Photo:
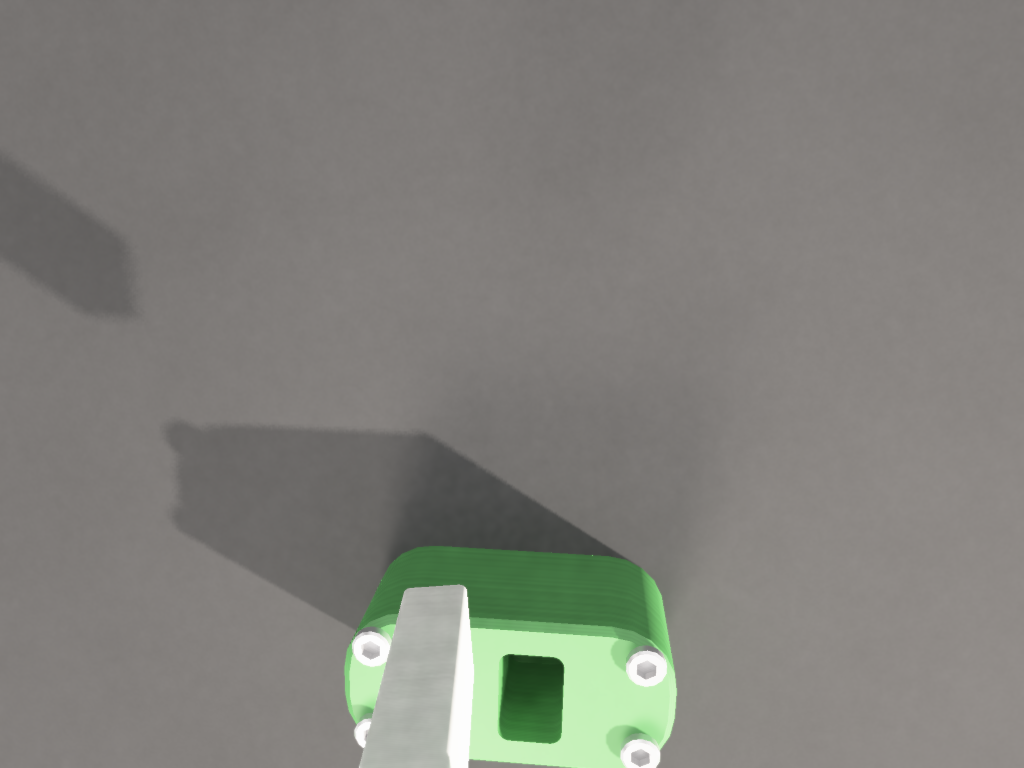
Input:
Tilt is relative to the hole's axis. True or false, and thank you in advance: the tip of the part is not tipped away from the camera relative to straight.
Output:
False
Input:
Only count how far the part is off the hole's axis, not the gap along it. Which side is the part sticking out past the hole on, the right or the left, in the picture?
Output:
left
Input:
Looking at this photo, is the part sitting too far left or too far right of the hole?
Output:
It's sitting too far left.
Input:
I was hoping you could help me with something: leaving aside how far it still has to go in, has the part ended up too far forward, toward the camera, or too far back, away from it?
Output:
forward
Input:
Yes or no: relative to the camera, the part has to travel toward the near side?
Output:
No
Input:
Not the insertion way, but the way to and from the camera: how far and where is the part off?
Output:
20.2 mm too close to the camera
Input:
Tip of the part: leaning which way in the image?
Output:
Left
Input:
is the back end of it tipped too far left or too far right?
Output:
right
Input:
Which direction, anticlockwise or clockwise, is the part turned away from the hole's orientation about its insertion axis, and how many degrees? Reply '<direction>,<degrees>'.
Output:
anticlockwise,5
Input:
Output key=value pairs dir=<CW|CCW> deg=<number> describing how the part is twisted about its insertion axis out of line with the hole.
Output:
dir=CCW deg=5
